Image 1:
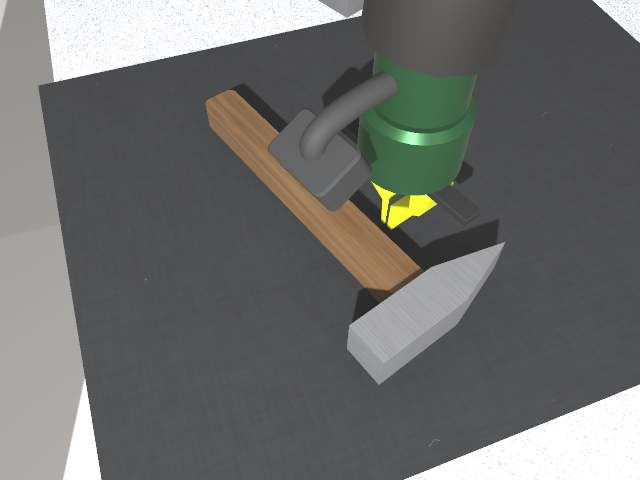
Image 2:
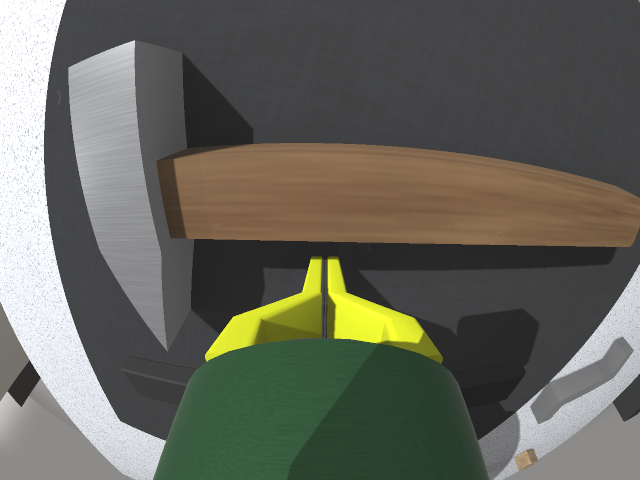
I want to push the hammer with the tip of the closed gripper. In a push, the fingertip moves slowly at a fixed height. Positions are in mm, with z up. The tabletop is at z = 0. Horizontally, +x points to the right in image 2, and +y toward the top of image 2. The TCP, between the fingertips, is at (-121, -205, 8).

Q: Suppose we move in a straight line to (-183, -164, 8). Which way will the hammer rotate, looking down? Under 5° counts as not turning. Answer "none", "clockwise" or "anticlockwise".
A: none
